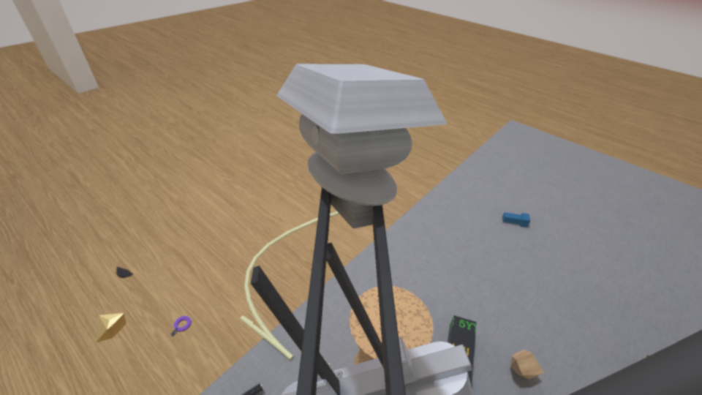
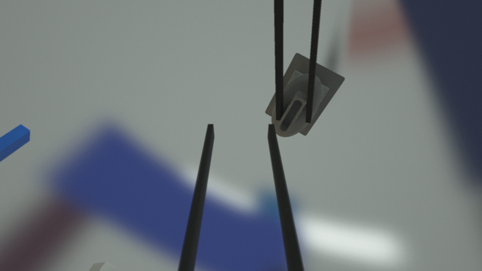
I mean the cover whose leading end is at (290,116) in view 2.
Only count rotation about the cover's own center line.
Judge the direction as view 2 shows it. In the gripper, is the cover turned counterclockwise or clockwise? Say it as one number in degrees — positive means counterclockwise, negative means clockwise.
-26
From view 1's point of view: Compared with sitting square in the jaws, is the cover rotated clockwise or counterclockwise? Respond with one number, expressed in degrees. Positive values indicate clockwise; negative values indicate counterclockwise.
-26
